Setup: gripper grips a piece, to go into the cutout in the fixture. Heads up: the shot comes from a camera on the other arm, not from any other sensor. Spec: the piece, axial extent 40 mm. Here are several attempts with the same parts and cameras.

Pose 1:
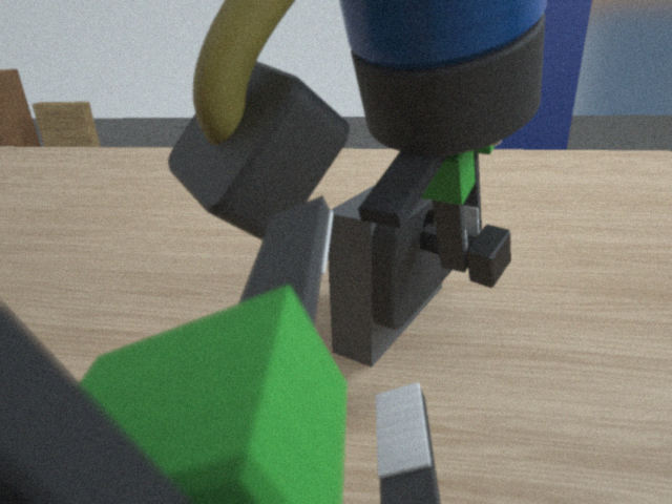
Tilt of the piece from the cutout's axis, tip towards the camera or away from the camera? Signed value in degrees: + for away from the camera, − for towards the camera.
7
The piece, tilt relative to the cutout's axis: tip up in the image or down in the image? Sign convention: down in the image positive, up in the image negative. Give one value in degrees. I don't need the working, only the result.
-4
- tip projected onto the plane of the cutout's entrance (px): (418, 235)
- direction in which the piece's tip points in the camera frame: [-0.75, -0.28, 0.60]

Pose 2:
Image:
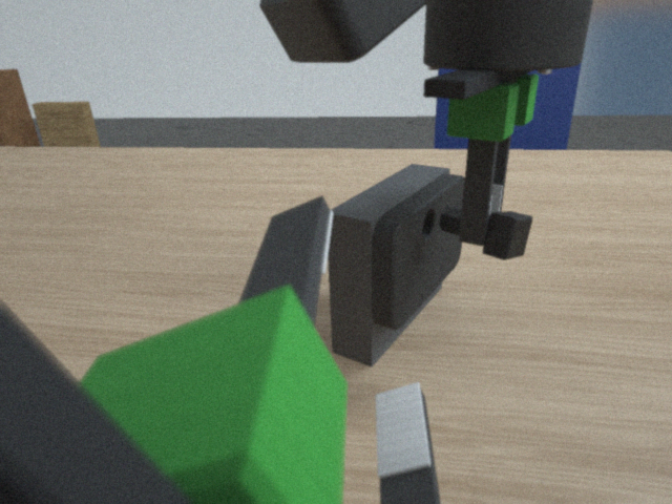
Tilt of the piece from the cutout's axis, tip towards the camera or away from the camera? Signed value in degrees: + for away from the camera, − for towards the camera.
11
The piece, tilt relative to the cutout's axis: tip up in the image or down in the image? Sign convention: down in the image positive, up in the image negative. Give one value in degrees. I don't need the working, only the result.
-5
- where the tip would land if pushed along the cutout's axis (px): (430, 215)
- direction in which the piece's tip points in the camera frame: [-0.70, -0.28, 0.65]

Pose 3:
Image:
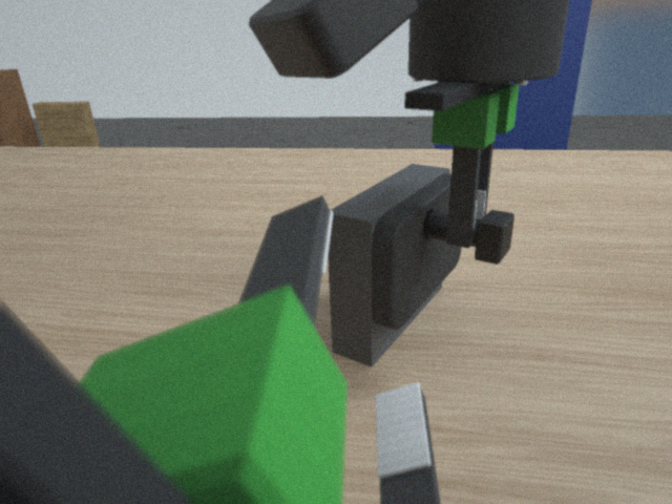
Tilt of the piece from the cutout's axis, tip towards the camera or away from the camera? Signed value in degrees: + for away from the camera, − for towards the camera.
0
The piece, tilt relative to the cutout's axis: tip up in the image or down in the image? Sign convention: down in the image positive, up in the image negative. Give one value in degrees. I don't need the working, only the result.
0
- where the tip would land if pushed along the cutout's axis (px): (429, 223)
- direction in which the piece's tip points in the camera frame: [-0.84, -0.21, 0.51]

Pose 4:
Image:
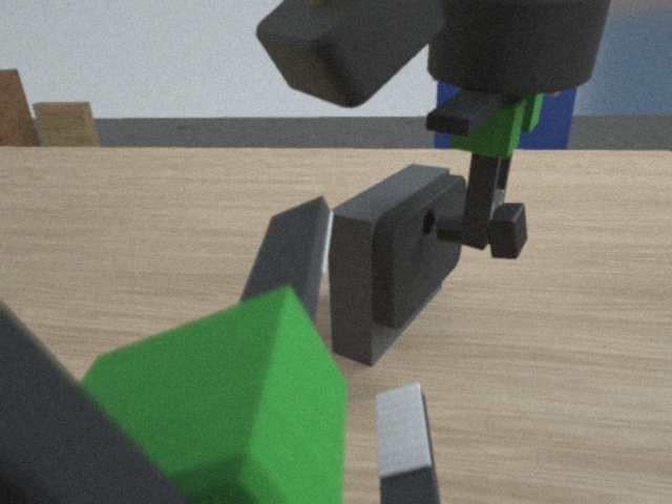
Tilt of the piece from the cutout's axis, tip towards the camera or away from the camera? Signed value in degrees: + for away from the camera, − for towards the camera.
4
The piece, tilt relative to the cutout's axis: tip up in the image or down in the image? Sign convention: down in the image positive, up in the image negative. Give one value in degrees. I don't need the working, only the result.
9
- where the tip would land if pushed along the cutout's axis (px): (427, 225)
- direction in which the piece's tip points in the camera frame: [-0.82, -0.05, 0.58]

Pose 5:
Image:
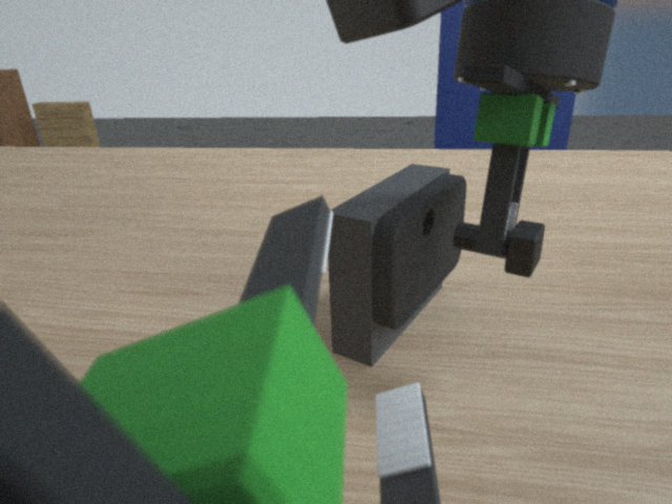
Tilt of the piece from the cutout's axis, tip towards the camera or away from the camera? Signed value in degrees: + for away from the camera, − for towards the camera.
0
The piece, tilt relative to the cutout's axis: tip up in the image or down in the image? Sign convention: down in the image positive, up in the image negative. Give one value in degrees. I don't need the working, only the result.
0
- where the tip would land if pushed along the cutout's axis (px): (430, 229)
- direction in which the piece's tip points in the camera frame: [-0.84, -0.21, 0.51]

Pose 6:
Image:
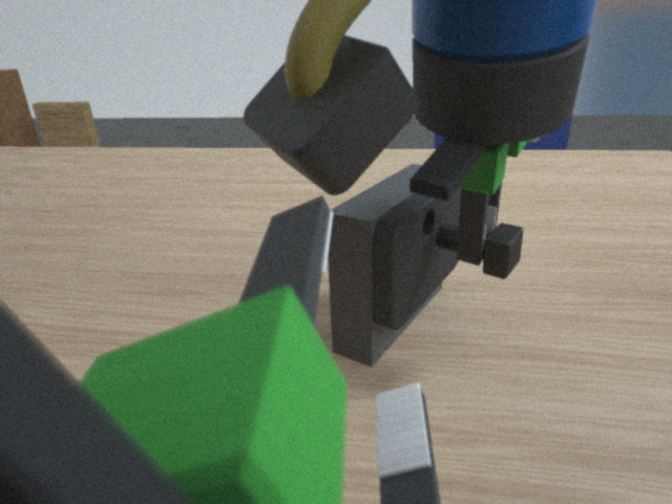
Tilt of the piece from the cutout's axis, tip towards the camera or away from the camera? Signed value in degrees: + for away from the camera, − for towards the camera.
4
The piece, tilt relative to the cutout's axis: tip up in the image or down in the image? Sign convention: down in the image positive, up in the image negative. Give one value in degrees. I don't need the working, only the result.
-2
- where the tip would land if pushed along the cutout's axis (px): (432, 233)
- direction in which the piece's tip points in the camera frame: [-0.79, -0.25, 0.56]

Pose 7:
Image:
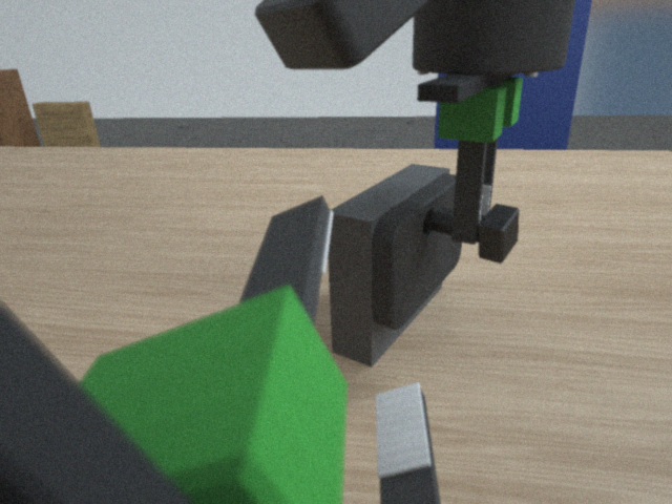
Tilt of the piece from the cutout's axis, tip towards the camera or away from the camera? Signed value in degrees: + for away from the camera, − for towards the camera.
6
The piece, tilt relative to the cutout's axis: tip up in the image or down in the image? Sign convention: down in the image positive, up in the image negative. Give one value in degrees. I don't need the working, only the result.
-2
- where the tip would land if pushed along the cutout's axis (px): (430, 217)
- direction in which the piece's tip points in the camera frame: [-0.77, -0.25, 0.58]

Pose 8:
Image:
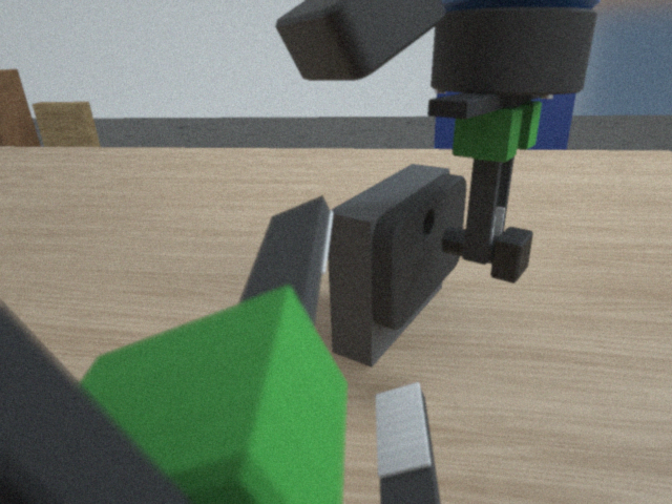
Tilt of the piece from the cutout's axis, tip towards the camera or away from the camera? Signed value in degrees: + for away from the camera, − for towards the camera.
3
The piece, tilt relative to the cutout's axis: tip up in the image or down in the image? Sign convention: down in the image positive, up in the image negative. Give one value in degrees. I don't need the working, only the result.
-1
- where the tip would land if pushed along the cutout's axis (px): (427, 235)
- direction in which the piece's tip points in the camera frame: [-0.81, -0.23, 0.54]
